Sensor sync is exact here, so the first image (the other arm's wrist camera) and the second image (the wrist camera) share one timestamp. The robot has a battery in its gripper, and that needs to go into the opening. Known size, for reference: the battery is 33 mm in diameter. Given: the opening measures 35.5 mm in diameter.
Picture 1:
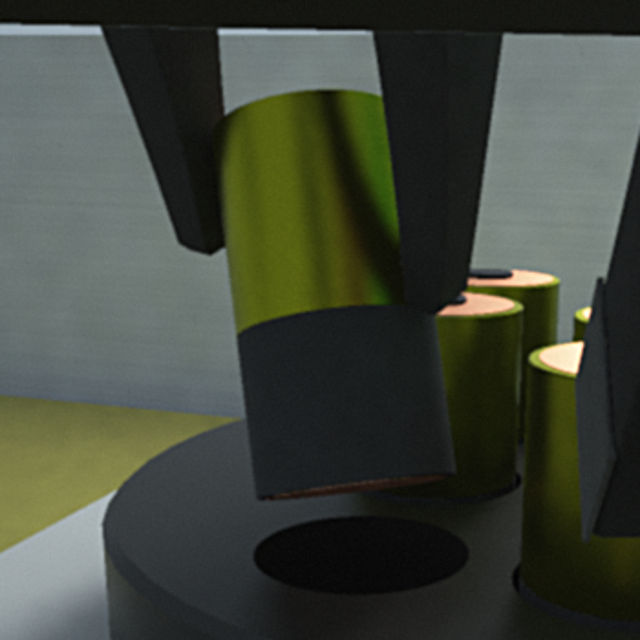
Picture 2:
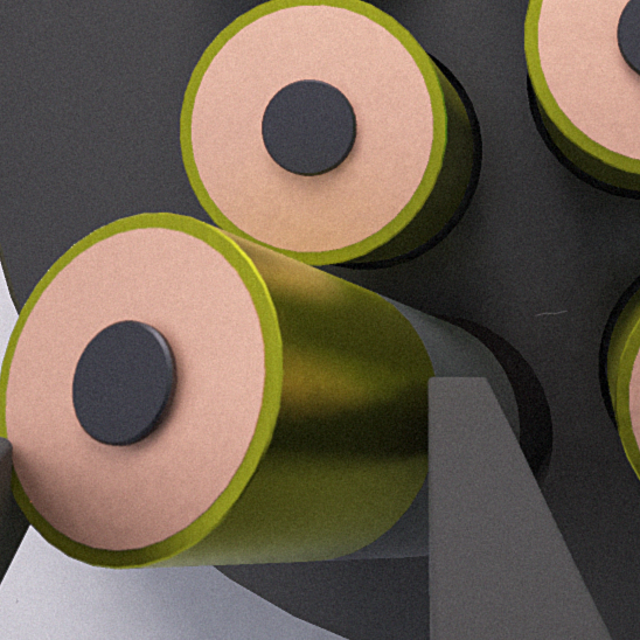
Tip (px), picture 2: (410, 434)
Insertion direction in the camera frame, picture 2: [0.14, 0.02, 0.99]
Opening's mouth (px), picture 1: (362, 551)
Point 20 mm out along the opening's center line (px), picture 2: (413, 458)
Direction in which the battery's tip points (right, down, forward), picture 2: [0.42, 0.24, 0.87]
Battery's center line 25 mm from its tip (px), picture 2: (321, 418)
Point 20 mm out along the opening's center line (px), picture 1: (361, 434)
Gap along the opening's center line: 10 mm
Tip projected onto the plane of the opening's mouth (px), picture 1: (357, 546)

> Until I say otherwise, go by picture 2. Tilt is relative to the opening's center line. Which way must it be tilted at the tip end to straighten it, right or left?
left
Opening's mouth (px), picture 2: (433, 433)

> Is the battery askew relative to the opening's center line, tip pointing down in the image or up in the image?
Down

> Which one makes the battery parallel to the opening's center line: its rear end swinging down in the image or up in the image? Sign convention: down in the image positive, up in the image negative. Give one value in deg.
12.9

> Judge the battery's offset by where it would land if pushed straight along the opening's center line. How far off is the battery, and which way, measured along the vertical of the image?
2 mm toward the top

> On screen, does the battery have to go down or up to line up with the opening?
Down
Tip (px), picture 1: (357, 488)
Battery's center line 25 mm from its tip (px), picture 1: (338, 339)
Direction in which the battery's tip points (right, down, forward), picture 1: [0.13, 0.99, -0.06]
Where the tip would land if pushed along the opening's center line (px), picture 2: (420, 422)

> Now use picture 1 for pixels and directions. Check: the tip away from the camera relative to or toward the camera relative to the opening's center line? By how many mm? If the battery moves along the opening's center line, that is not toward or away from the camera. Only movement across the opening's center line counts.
2 mm away

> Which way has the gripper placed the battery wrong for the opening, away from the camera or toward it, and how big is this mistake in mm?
Away from the camera, 2 mm.

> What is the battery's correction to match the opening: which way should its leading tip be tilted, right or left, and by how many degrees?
Left, 7.0 degrees

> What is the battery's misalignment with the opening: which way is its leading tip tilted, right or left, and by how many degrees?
Right, 7.0 degrees
